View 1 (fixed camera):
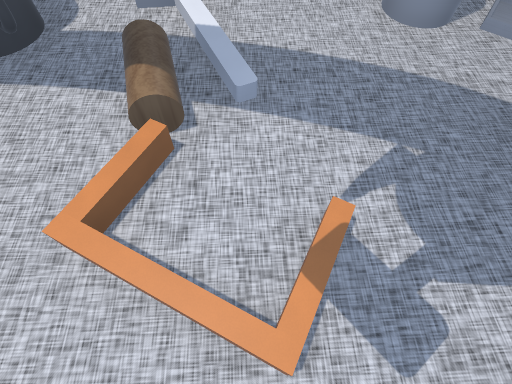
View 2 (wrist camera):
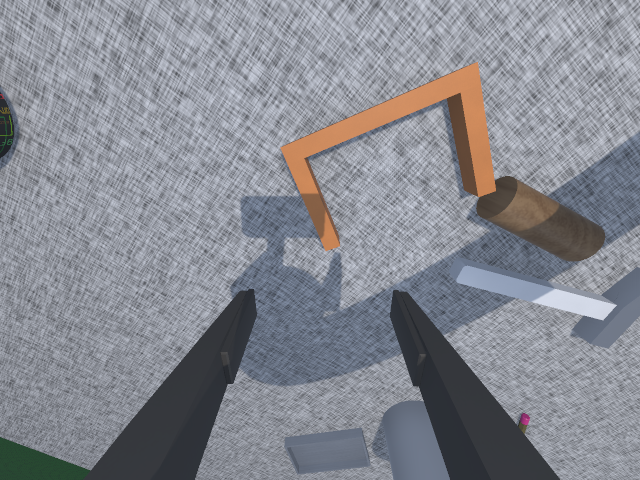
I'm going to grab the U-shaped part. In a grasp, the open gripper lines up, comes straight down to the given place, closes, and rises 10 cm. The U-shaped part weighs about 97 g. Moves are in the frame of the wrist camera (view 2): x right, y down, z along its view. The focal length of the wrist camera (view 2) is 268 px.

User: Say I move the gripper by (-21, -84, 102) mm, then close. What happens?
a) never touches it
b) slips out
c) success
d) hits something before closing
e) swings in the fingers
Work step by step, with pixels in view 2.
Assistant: Open fingertips: (259, 170) and (331, 170)
Their height above the table: 18 mm
Way in: clear.
The fingers overlap it by 6 mm from their tips.
Width at the pads: 19 mm
Once gripped, the pads press on it head-on.
Weight: about 97 g
Center of mass: (382, 148), 69 mm horizontally from the middle of where it's gripped
The pads can hold that.
Answer: c

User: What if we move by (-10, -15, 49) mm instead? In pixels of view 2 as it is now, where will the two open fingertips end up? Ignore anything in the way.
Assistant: (259, 259) and (354, 260)

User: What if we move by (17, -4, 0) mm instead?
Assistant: (295, 292) and (430, 293)
